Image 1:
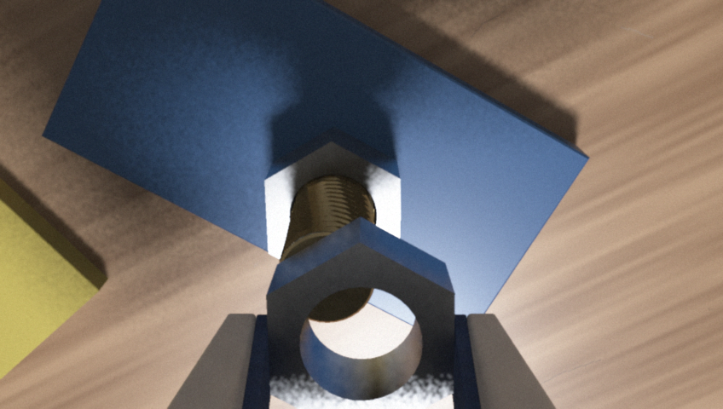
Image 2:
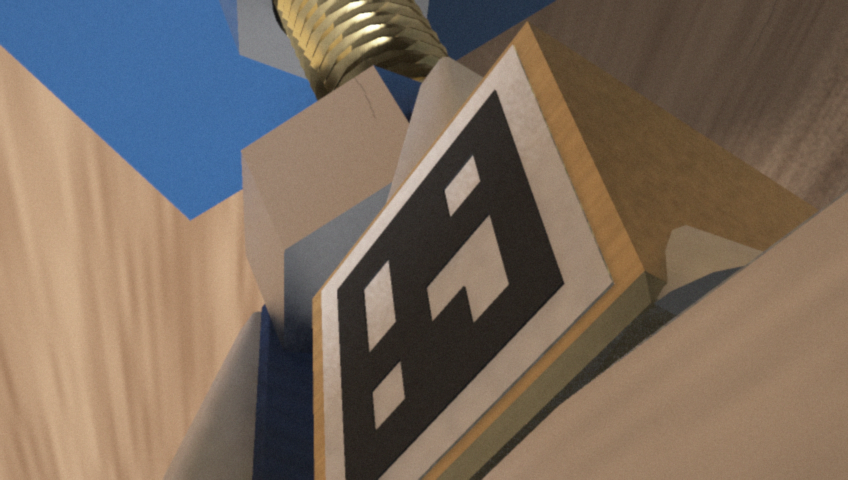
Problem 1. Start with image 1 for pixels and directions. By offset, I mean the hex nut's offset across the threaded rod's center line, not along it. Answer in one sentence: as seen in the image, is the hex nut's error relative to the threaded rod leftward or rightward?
Its error is rightward.
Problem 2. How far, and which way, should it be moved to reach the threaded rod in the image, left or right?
5.7 mm left
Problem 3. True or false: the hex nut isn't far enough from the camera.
False
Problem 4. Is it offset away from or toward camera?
Away
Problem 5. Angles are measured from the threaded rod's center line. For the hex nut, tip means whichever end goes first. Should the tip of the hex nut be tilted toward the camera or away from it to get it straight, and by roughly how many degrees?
Toward the camera, 4°
